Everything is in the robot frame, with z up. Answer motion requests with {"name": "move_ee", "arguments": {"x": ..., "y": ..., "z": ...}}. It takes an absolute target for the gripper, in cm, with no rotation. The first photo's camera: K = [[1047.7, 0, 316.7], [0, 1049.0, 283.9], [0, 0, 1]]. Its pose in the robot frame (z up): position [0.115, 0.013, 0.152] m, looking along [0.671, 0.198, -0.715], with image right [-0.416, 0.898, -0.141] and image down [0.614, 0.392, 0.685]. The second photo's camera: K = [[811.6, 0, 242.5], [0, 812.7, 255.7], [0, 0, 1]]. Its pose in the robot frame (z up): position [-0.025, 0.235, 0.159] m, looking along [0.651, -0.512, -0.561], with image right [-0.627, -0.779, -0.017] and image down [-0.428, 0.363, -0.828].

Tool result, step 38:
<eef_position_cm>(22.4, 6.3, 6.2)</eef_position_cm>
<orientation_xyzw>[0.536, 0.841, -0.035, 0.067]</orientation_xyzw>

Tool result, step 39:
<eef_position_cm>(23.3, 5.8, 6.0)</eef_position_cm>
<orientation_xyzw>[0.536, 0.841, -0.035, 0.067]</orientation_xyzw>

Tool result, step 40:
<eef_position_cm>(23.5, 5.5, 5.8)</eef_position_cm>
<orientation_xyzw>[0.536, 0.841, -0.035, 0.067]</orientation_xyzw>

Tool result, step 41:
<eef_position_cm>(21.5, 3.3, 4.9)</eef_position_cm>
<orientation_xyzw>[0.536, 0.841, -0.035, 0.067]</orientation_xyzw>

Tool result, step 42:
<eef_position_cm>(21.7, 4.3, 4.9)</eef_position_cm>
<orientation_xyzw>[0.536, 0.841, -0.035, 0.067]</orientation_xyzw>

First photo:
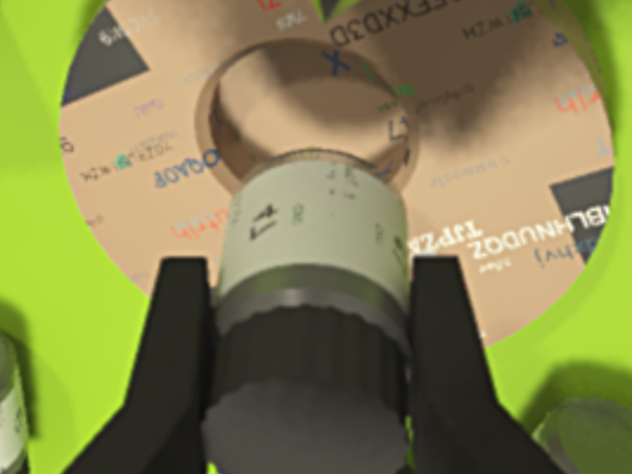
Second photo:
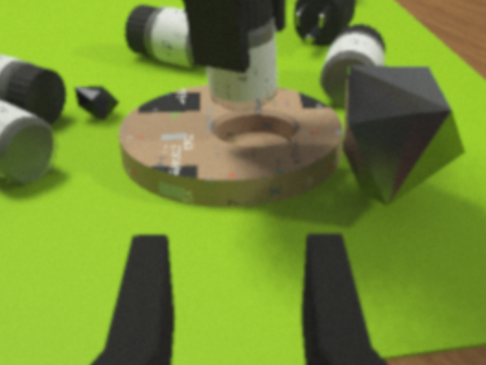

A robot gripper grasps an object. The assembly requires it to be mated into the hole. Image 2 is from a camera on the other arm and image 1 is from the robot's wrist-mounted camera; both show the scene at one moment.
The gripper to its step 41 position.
{"name": "move_ee", "arguments": {"x": 21.5, "y": 3.3, "z": 4.9}}
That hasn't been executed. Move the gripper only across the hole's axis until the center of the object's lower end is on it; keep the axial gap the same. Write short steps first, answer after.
Now at (21.7, 4.3, 4.9)
Move by (-0.1, -0.5, 0.0)
x: 21.7 - 0.1 = 21.6
y: 4.3 - 0.5 = 3.8
z: 4.9 + 0.0 = 4.9
Final answer: {"name": "move_ee", "arguments": {"x": 21.6, "y": 3.8, "z": 4.9}}
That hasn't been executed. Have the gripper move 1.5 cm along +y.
{"name": "move_ee", "arguments": {"x": 21.7, "y": 5.8, "z": 4.9}}
